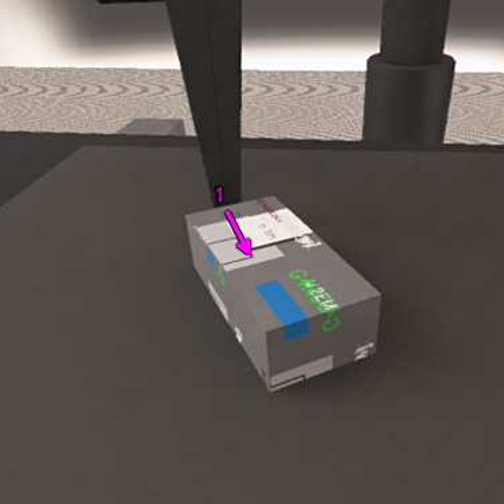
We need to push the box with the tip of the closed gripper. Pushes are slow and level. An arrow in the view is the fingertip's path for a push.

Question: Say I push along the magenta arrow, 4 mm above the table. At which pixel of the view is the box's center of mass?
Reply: (272, 277)

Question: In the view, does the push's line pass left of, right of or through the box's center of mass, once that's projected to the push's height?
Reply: Through it

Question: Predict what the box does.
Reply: It slides along with almost no turn.
